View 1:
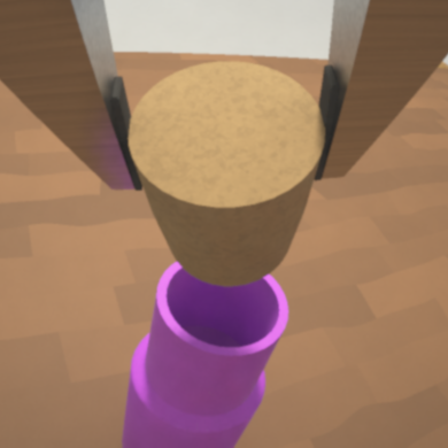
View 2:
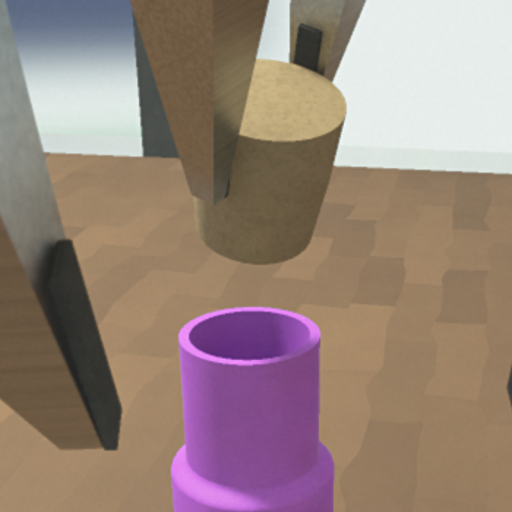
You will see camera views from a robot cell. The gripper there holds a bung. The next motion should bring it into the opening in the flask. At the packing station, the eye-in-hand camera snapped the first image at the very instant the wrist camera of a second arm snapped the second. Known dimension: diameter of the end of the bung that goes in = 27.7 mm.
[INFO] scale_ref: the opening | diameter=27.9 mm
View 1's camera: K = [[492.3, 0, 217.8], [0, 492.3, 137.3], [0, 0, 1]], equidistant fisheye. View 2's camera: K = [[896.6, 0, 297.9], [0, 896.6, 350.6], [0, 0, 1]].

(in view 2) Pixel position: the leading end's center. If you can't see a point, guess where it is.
(254, 226)
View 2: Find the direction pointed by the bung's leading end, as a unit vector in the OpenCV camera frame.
[-0.13, 0.70, 0.70]
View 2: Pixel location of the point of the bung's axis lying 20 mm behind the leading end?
(263, 144)
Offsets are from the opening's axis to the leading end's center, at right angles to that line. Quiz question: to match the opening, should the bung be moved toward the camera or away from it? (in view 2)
Away from it
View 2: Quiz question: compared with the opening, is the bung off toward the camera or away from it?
Toward it
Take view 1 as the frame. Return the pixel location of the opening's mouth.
(223, 300)
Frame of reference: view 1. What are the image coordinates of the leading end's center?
(229, 229)
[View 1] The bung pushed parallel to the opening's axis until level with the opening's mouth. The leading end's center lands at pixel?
(204, 314)
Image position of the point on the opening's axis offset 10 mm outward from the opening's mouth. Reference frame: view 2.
(248, 293)
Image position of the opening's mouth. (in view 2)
(249, 334)
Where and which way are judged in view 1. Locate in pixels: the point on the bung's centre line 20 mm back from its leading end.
(227, 167)
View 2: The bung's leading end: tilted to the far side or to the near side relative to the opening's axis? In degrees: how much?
21° to the far side
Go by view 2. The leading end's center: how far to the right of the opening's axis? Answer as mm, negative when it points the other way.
2
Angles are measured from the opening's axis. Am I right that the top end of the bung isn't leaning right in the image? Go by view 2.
No
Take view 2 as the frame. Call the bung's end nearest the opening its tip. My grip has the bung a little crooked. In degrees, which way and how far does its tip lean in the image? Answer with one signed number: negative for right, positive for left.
6°
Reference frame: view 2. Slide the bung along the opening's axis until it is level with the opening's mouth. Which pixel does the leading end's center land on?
(256, 345)
